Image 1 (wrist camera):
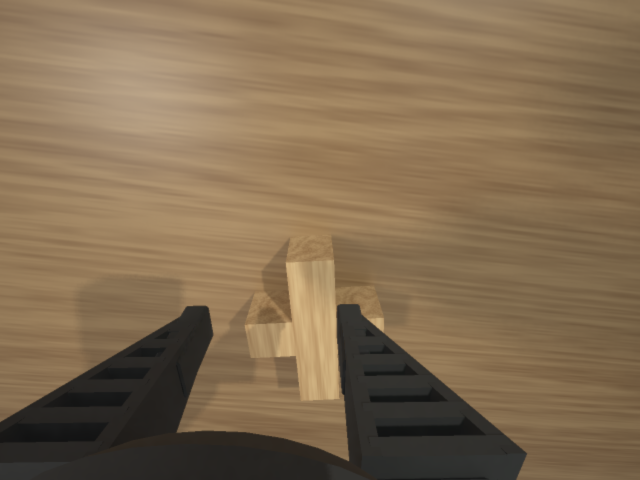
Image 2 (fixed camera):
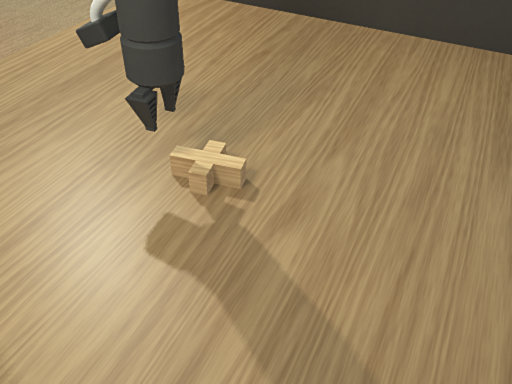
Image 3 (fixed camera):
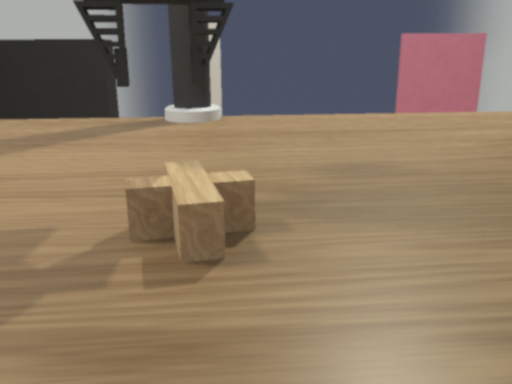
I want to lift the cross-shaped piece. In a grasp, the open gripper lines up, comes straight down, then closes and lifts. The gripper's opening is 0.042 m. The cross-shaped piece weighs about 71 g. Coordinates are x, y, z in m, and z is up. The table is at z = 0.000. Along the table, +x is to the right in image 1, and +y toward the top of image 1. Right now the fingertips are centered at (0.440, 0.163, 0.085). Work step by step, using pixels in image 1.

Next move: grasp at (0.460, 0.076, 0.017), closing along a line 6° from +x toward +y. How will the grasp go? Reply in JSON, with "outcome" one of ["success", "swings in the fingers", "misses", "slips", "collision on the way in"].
Open fingertips: (292, 363) and (356, 357)
Their height above the table: 0.017 m
Way in: clear.
The fingers overlap it by 0.015 m from their tips.
Width at the pads: 0.023 m
Once gripped, the pads press on it head-on.
Weight: about 71 g
Center of mass: (315, 320), 0.033 m horizontally from the middle of where it's gripped
The pads can hold that.
Answer: {"outcome": "success"}
